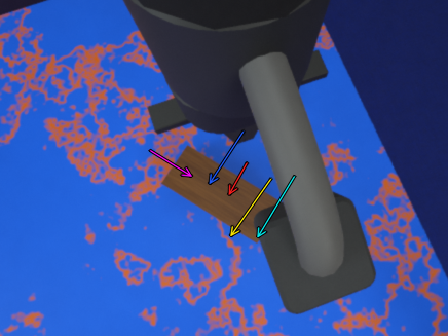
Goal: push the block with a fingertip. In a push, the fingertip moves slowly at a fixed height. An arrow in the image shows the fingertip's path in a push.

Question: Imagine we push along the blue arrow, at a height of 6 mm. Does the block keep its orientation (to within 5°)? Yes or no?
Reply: No
